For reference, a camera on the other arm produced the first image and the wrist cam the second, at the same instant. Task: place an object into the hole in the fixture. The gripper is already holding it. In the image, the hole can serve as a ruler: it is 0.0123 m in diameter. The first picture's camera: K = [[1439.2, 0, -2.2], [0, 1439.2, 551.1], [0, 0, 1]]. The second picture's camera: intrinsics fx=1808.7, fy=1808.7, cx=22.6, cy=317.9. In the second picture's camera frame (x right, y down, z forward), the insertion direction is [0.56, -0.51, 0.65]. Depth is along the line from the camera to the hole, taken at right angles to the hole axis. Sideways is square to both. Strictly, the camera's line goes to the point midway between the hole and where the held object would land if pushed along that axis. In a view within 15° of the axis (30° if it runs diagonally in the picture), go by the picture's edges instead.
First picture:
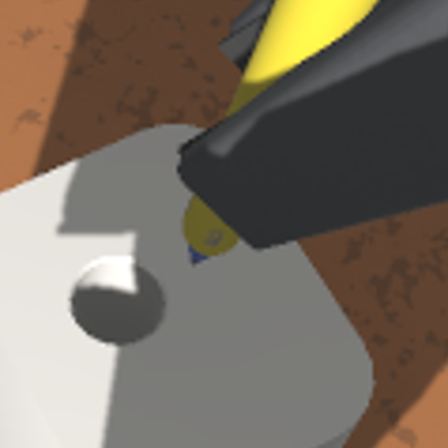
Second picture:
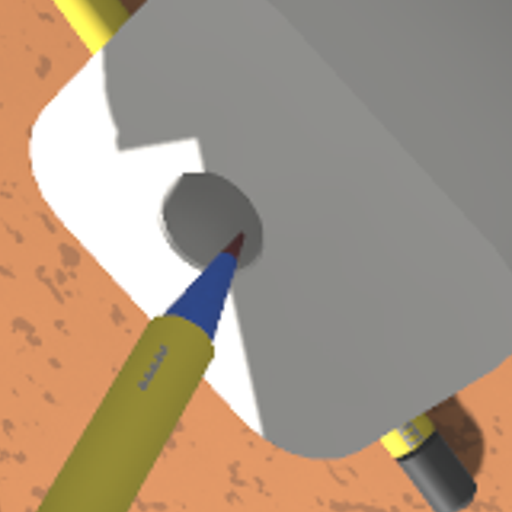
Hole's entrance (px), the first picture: (118,300)
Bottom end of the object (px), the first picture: (193,262)
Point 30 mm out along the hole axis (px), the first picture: (143,171)
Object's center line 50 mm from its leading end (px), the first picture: (270,110)
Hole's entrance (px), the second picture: (209,224)
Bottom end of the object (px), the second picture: (242,234)
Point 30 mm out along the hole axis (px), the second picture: (56,374)
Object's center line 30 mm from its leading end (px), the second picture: (114,455)
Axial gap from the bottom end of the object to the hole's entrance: 7 mm
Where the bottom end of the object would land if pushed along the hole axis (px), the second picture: (273,202)
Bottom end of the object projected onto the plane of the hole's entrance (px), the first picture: (186,288)
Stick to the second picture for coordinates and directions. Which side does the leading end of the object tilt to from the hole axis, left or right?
Left
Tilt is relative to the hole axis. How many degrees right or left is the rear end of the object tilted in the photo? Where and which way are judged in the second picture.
11° right.
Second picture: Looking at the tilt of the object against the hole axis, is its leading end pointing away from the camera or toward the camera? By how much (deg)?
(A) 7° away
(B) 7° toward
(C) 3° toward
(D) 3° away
B
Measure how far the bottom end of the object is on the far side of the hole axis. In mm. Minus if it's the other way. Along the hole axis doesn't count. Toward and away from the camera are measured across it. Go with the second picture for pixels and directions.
-9
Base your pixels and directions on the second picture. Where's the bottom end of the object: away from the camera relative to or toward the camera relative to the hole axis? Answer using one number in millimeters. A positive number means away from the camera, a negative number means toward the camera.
-9
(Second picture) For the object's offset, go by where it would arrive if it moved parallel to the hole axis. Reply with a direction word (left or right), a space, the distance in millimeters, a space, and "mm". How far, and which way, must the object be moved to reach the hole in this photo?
left 3 mm
